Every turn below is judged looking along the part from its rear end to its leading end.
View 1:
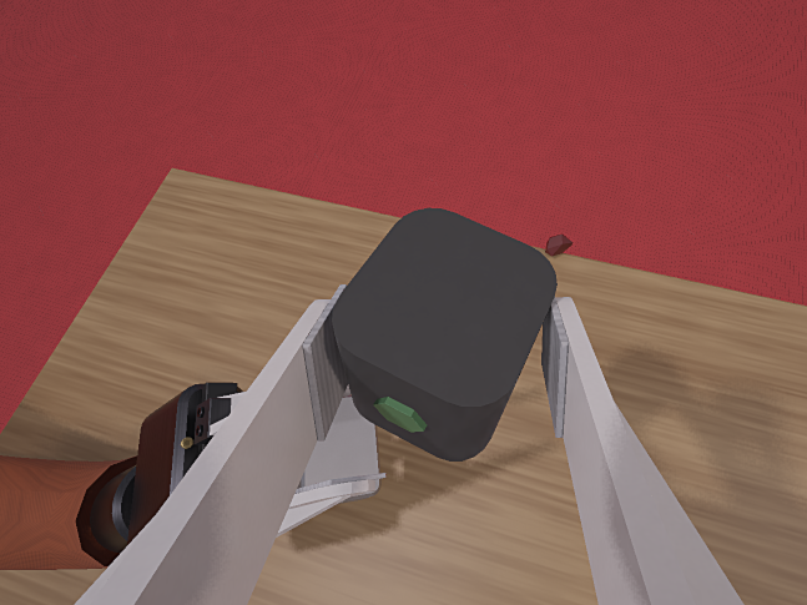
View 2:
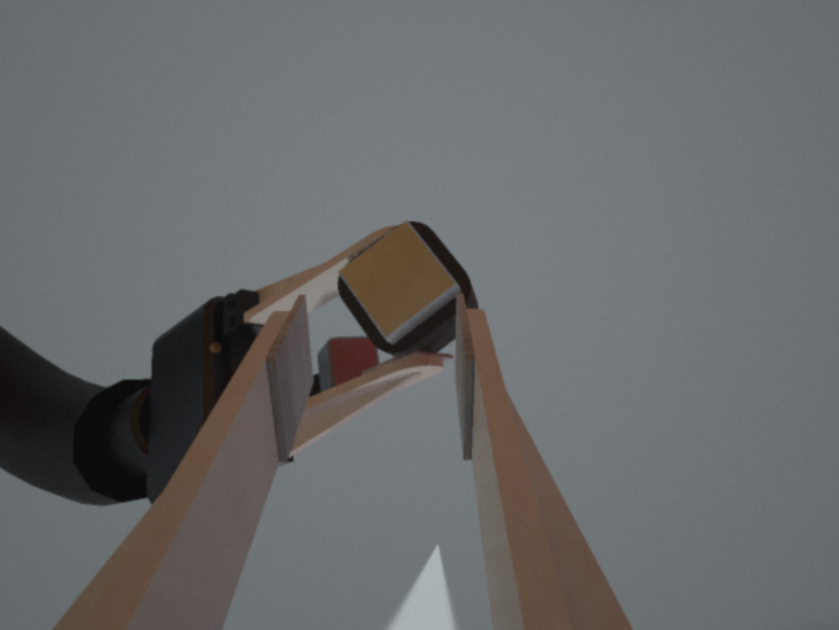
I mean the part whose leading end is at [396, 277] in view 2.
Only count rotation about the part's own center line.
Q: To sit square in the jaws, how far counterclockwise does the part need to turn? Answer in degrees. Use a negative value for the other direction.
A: +25
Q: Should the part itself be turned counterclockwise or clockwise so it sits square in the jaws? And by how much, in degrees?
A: Counterclockwise, 25°
